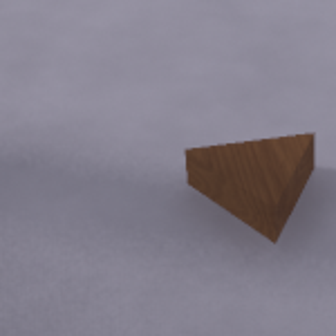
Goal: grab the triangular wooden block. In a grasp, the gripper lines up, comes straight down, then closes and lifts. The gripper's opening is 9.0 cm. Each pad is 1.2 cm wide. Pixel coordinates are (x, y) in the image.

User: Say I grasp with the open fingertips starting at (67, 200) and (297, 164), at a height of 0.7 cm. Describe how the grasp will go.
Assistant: A finger hits the triangular wooden block on the way in.
